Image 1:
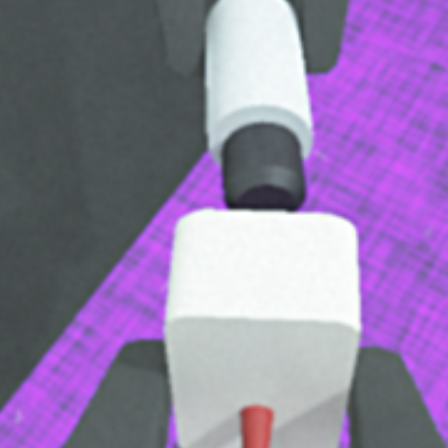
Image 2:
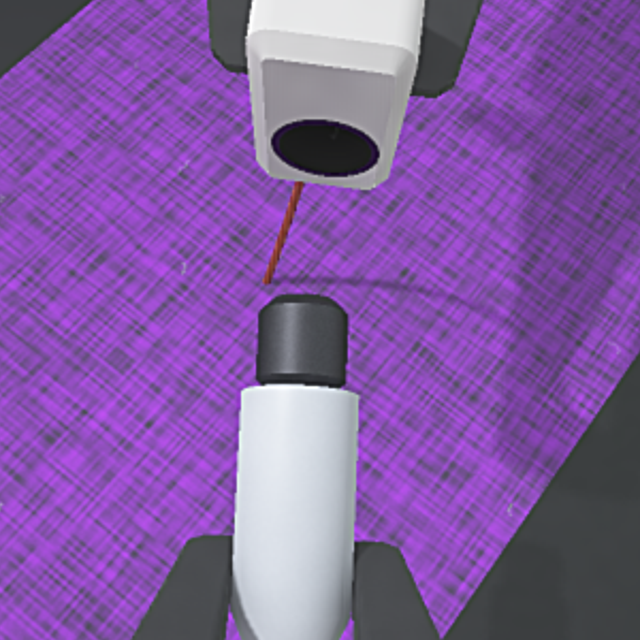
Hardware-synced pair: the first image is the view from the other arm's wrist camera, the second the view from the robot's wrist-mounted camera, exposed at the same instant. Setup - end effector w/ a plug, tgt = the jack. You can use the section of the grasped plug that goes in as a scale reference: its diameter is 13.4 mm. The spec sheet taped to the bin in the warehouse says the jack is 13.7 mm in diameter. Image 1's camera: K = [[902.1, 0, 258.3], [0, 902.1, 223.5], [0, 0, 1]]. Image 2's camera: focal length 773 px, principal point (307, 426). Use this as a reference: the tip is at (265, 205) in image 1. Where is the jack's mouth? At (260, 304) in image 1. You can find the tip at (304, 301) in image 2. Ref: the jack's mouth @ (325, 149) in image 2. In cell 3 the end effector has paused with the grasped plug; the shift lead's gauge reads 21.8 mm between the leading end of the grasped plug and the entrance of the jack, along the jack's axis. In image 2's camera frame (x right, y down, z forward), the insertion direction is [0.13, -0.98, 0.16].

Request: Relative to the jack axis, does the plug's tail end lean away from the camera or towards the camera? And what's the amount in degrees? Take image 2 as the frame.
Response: away, 3°
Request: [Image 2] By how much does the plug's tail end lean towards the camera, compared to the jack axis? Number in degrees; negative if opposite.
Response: -3
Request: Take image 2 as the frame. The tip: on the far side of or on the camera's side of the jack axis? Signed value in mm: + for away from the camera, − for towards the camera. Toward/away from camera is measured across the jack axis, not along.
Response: 5
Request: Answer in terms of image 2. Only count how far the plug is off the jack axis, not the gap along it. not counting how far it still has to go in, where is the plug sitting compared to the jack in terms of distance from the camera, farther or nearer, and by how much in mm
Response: farther, 5 mm
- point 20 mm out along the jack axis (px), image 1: (264, 193)
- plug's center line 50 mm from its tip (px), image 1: (250, 14)
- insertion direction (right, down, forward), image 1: [-0.03, 0.78, -0.62]
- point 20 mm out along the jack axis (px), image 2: (307, 279)
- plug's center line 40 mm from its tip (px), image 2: (292, 574)
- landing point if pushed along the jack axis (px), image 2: (322, 166)
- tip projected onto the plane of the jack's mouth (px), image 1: (261, 323)
